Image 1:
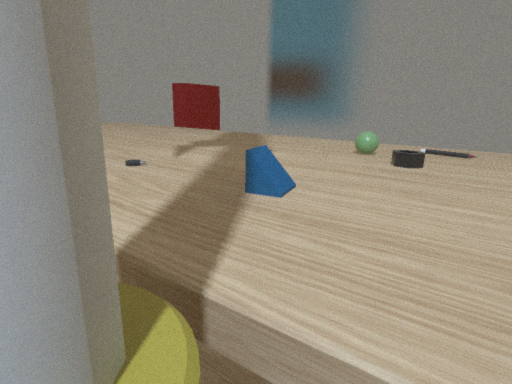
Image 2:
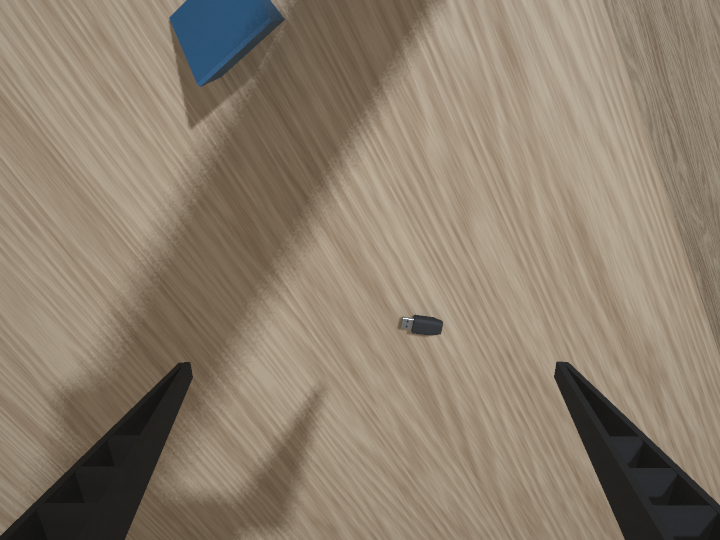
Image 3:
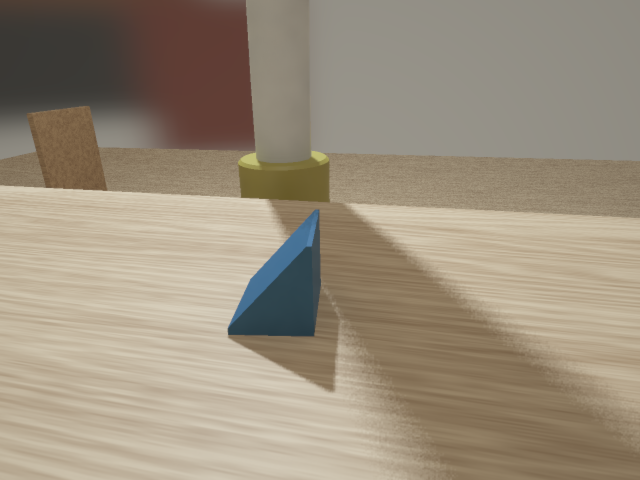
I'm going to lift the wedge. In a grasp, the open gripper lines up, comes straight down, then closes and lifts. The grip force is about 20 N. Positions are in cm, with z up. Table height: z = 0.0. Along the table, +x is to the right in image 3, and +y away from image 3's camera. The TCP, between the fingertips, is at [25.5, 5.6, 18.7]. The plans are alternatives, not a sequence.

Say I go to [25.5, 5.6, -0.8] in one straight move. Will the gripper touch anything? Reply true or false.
true

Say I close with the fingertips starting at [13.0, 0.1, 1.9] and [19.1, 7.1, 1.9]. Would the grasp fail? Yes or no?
Yes
